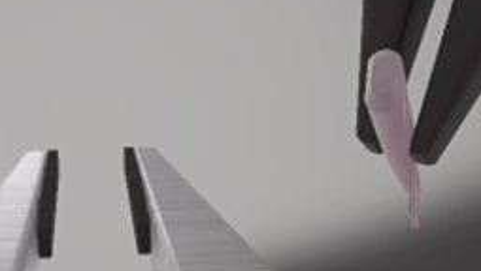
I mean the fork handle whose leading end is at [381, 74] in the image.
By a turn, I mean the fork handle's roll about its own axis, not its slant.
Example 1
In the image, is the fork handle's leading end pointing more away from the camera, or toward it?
toward
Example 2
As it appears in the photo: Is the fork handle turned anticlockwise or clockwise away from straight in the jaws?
anticlockwise
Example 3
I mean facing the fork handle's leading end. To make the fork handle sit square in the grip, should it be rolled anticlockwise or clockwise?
clockwise
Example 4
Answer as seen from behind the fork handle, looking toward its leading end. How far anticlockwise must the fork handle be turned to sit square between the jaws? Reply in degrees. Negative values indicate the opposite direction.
12
